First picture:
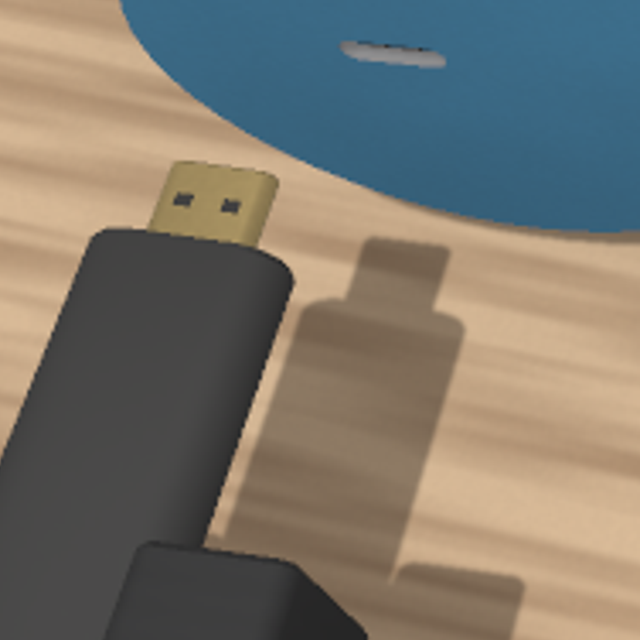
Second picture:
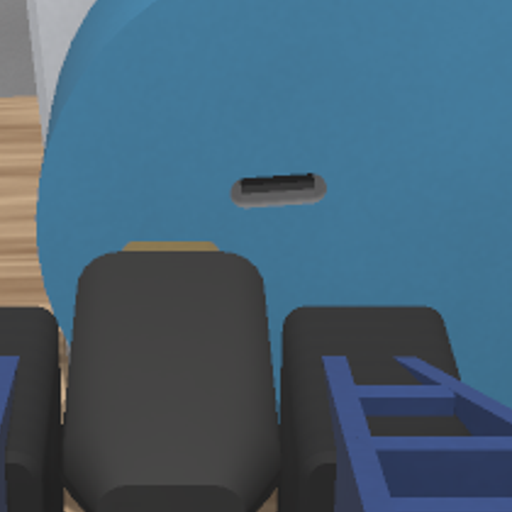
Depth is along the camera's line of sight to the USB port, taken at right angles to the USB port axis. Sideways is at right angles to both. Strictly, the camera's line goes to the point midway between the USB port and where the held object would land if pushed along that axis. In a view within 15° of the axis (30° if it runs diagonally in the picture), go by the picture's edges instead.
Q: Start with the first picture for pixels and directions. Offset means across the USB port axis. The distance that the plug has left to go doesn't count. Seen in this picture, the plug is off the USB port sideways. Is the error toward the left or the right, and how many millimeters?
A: Toward the left, 8.5 mm
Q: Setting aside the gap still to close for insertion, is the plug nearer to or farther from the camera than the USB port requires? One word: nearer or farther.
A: farther
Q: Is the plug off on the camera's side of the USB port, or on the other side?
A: the other side
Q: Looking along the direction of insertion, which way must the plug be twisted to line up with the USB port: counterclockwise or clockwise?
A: counterclockwise
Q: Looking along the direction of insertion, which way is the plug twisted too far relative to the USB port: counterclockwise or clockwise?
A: clockwise
